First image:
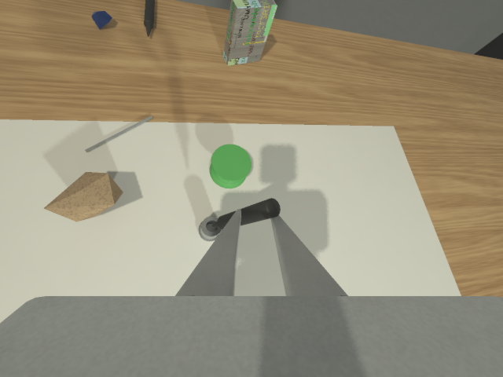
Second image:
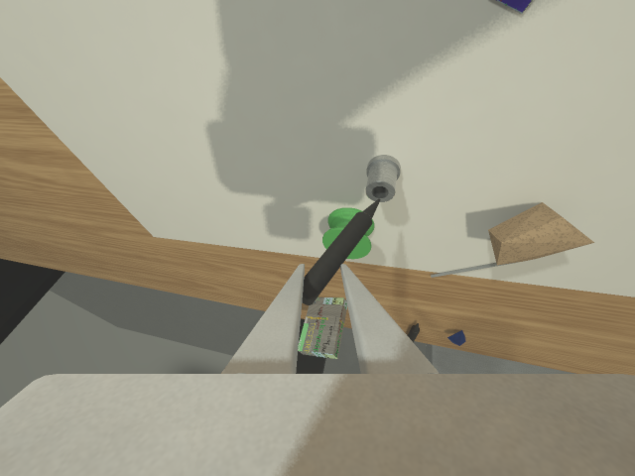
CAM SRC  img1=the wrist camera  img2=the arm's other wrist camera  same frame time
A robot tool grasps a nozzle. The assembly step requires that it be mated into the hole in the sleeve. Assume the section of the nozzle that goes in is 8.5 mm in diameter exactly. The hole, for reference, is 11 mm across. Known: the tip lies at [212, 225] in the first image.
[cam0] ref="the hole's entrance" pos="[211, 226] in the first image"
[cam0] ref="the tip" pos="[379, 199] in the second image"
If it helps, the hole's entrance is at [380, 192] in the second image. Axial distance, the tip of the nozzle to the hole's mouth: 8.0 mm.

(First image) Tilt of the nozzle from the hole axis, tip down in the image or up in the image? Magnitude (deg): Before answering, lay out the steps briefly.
Tip at [212, 225]
50 mm back along its center line: [243, 216]
If it were straight, that would be at [218, 214]
The difference has a component of 0.1 px down in the image
At about 1.41 px/mm, that's 0.1 / 1.41 = 0.1 mm
Its tail end leans asin(0.1 / 50) = 0° that way
Answer: 0 deg
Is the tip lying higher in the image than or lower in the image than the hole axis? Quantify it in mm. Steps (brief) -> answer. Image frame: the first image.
Tip at [212, 225], hole at [211, 226]
Gap along the axis ≈ 8.0 mm
Pushed straight in, it lands at [211, 227]
Its miss has a component of 1.2 px down in the image
Scale that way ≈ 1.09 px/mm
Offset = 1.2 / 1.09 = 1.1 mm
Answer: lower, 1.1 mm
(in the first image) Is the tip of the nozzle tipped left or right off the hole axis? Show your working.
Tip at [212, 225]
50 mm back along its center line: [243, 216]
If it were straight, that would be at [218, 214]
The difference has a component of 25.8 px right
At about 1.41 px/mm, that's 25.8 / 1.41 = 18.3 mm
Its tail end leans asin(18.3 / 50) = 21° that way, so its tip points left
Answer: left
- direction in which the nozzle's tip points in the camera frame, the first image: [-0.58, 0.28, 0.77]
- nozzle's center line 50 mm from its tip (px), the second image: [337, 252]
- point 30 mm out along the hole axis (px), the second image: [374, 226]
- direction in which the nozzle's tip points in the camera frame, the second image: [0.58, -0.65, 0.49]
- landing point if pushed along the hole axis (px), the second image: [380, 191]
